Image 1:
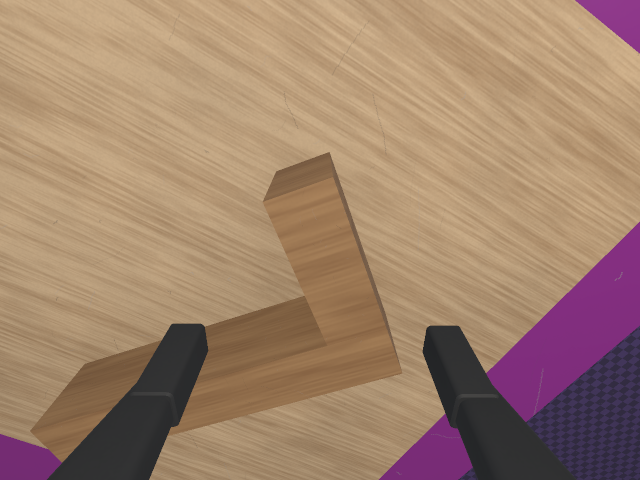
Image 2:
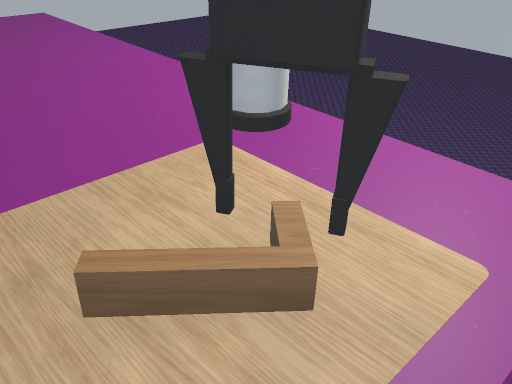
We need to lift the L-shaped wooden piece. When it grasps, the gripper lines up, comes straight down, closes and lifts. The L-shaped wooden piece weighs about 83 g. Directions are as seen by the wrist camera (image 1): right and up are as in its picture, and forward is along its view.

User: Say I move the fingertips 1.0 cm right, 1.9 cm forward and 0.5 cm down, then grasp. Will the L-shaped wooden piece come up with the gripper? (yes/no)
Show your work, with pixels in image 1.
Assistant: Open fingertips: (253, 338) and (437, 339)
Their height above the table: 3.1 cm
Way in: clear.
The fingers overlap it by 0.4 cm from their tips.
Width at the pads: 3.4 cm
Once gripped, the pads press on it about 20° from head-on.
Weight: about 83 g
Center of mass: (246, 338), 4.0 cm horizontally from the middle of where it's gripped
The pads can hold that.
Answer: yes
